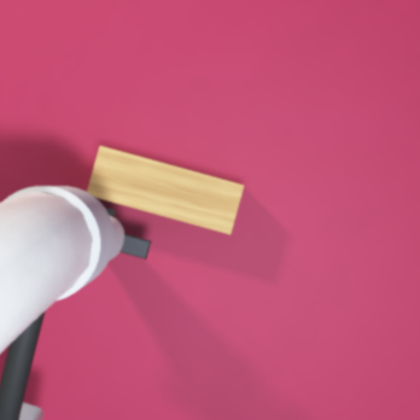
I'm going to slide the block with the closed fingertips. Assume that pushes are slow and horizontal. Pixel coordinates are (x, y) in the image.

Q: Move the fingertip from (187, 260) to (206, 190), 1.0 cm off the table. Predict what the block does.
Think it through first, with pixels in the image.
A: In the image, it goes mostly up.
The center of mass is at (166, 190).
The push's line passes right of the center of mass.
Pushing up, right of the center of mass, turns it counterclockwise.
Answer: It slides, and turns counterclockwise by about 30° (seen from above).
